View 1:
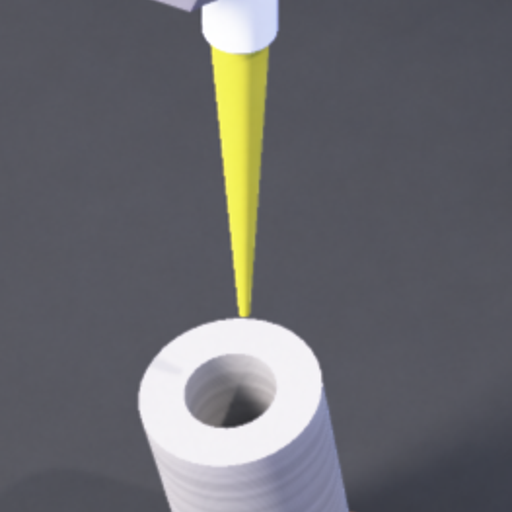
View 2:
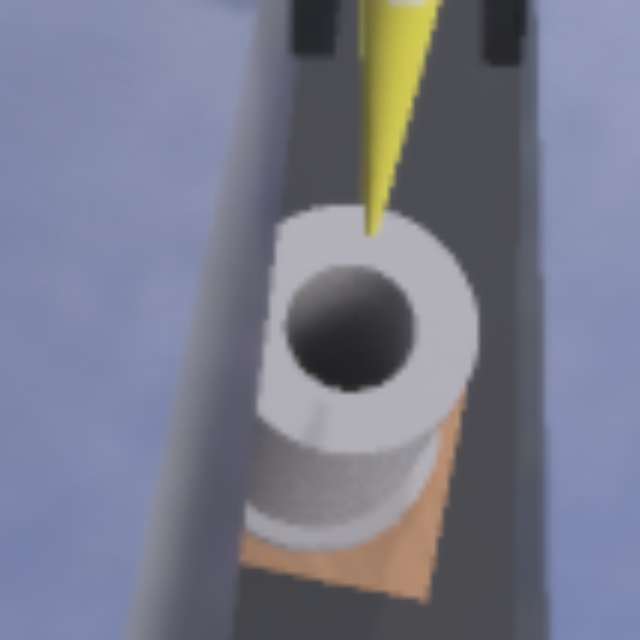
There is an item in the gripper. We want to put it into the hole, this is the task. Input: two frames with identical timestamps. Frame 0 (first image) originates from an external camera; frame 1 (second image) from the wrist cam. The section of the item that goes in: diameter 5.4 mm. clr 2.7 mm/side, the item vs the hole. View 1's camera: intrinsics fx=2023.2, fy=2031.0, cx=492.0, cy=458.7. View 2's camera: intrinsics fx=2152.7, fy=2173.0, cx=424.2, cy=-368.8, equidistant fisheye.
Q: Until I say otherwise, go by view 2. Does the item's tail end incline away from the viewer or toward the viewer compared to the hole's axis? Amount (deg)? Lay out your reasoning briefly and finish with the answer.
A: If it were straight, the item would be seen about 17° from end-on
It's seen about 24° from end-on
Its tail end leans 24 - 17 = 7° away from the viewer, so its tip points toward the viewer
So: 7° away

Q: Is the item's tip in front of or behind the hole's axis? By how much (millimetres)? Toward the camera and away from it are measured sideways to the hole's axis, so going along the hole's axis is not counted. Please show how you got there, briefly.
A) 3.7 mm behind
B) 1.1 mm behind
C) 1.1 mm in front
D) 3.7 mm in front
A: View 2: tip at (371, 230), hole at (350, 327)
View 1: tip at (244, 313), hole at (230, 390)
Let g be the gap along the axis, d the offset away from view 2's camera, and s the offset to the right in view 2
s ≈ -1.1 mm
In view 2 it looks 7.4 mm out along the axis: 0.26 g + 0.97 d + 0.01 s = 7.4
In view 1 it looks 7.7 mm out along the axis: 0.62 g - 0.53 d - 0.57 s = 7.7
Solving: g = 14.6 mm, d = 3.7 mm
So: A

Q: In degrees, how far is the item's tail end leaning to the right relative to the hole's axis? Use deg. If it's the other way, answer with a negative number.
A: -5
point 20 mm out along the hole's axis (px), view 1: (200, 276)
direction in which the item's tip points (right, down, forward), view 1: [-0.09, 0.60, 0.79]
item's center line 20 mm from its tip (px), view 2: (385, 109)
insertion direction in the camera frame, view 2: [-0.12, 0.53, 0.84]
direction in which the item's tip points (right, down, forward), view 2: [-0.07, 0.64, 0.76]
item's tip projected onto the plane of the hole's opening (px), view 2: (353, 280)
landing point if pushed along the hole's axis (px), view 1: (264, 394)
